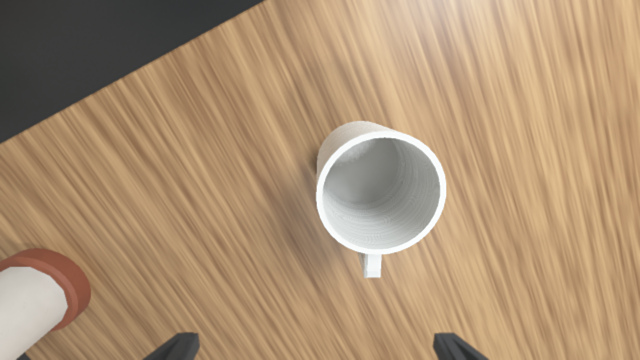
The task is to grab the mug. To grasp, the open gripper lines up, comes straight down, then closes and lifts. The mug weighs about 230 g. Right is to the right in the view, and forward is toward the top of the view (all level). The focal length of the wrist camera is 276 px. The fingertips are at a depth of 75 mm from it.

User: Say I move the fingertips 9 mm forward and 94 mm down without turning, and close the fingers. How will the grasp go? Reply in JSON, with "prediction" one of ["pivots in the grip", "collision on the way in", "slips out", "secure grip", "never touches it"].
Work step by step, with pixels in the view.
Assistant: Open fingertips: (263, 194) and (371, 195)
Their height above the table: 103 mm
Way in: clear.
Between the pads: nothing. They close 8 mm short of it.
Answer: {"prediction": "never touches it"}

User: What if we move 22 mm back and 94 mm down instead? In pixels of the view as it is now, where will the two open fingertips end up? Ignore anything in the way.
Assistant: (266, 242) and (368, 242)

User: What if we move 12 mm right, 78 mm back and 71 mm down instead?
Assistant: (284, 347) and (391, 347)

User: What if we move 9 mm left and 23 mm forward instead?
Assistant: (150, 264) and (405, 264)

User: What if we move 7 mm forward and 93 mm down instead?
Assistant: (263, 199) and (370, 199)
